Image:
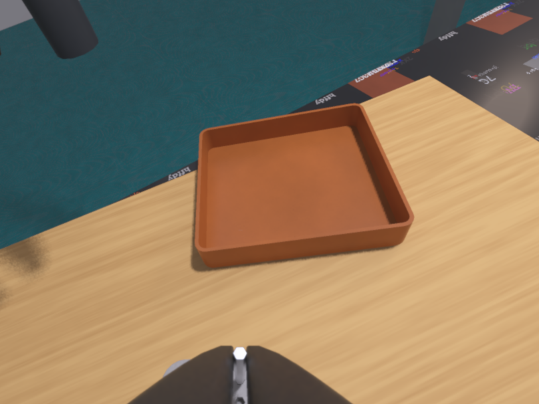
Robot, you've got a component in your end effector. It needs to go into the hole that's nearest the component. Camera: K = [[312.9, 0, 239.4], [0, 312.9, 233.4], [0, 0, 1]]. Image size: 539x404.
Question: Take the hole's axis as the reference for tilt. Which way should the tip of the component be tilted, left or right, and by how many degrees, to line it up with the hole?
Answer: Right, 9 degrees

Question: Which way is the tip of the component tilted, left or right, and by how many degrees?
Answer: Left, 9 degrees

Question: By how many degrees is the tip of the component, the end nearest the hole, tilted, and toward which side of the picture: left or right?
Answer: 9° to the left

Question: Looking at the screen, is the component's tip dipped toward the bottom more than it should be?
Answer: No

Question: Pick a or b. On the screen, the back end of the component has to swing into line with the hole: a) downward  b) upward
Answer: b

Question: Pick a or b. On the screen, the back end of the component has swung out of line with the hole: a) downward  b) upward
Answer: a
